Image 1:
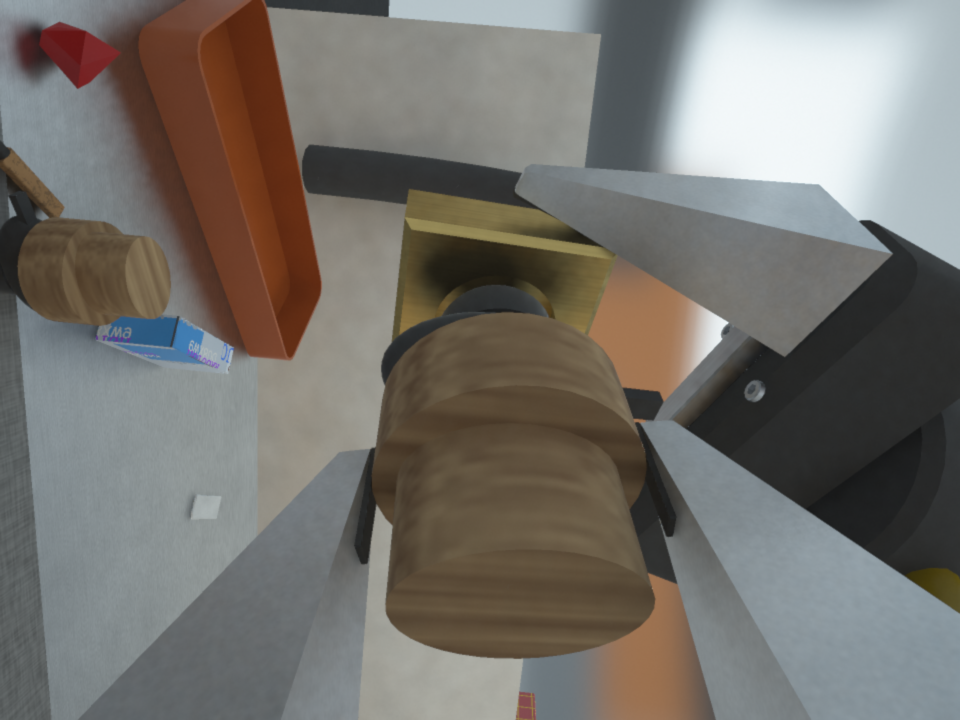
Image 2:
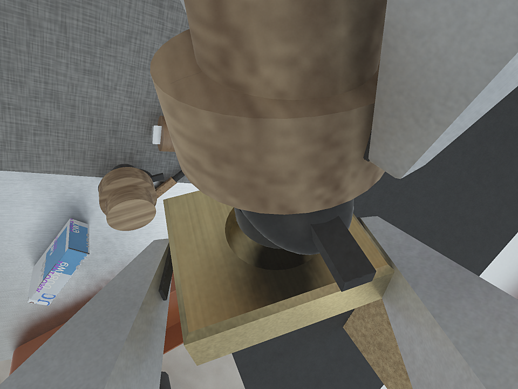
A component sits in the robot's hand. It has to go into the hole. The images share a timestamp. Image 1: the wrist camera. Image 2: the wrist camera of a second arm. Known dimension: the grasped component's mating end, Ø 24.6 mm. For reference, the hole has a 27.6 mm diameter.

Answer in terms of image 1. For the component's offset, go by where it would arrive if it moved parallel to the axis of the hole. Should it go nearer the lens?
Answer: No
